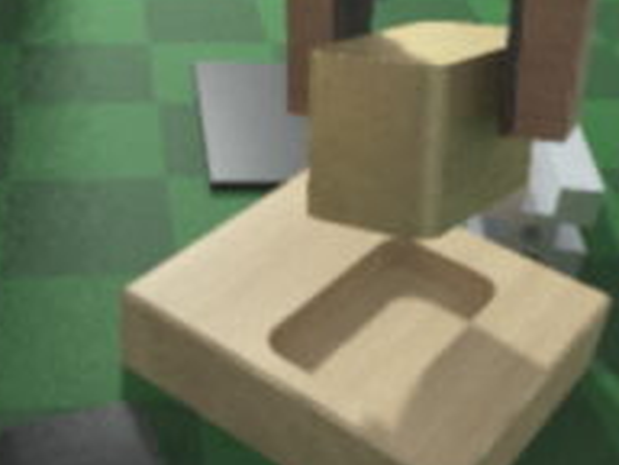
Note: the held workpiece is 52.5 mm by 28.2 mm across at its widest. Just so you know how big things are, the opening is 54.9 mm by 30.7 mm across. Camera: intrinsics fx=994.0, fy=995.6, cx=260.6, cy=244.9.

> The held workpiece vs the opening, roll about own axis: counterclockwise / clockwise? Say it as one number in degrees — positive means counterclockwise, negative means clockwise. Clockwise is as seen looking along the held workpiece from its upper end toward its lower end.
2
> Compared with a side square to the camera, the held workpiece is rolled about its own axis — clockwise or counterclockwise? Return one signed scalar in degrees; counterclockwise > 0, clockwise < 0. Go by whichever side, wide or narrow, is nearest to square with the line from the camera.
-26
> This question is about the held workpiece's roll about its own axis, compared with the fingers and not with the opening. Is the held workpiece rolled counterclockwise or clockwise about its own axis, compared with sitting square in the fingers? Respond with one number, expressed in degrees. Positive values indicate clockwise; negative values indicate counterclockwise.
10
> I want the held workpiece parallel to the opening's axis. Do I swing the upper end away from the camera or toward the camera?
Toward
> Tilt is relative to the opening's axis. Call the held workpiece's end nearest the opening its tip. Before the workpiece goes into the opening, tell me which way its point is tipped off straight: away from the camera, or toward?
Toward
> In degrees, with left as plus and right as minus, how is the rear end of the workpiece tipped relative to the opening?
+7°
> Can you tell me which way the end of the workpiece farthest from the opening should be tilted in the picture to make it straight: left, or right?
Right
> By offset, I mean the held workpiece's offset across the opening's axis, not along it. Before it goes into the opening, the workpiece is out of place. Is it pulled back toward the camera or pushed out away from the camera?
Pushed out
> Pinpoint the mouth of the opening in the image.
[387, 312]
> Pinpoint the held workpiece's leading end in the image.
[423, 196]
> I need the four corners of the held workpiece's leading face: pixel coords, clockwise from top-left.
[295, 215], [419, 158], [536, 178], [428, 244]
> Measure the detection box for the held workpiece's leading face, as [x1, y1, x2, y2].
[295, 158, 536, 244]
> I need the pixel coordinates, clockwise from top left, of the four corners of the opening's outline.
[254, 342], [394, 231], [506, 285], [378, 414]
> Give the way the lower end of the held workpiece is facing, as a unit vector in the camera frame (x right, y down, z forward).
[-0.01, 0.94, 0.34]
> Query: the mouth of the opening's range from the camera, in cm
22.1 cm
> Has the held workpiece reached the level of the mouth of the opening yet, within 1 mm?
No
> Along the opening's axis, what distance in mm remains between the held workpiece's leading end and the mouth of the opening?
29 mm
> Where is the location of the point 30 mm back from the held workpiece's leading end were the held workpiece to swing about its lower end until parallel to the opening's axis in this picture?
[450, 62]
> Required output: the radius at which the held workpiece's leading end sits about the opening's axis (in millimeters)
5 mm
